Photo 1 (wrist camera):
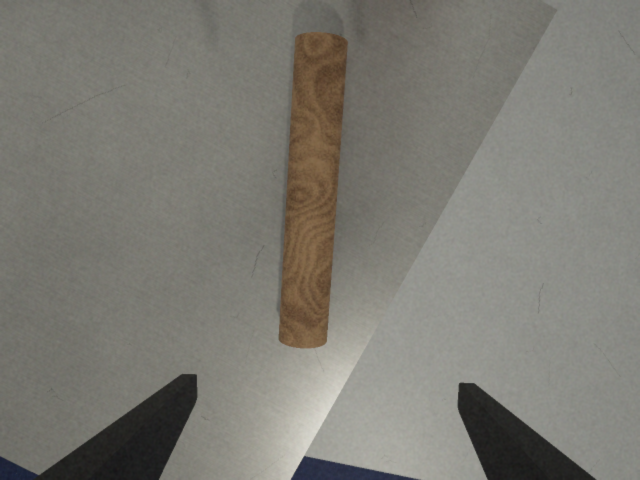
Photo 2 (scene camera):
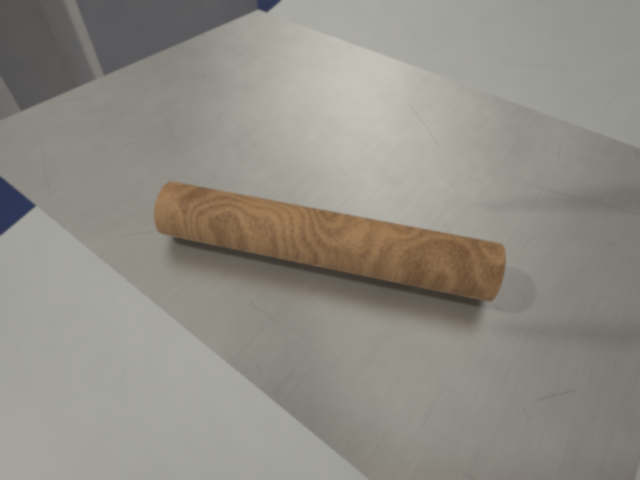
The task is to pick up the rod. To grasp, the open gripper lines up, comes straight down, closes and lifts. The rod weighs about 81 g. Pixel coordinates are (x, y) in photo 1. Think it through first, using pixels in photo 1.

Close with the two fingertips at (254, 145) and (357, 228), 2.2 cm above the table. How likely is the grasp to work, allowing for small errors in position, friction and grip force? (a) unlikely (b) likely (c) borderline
Way in: clear.
The fingers overlap it by 0.9 cm from their tips.
They meet a corner or a slope.
That's too steep for friction to hold.
Answer: a
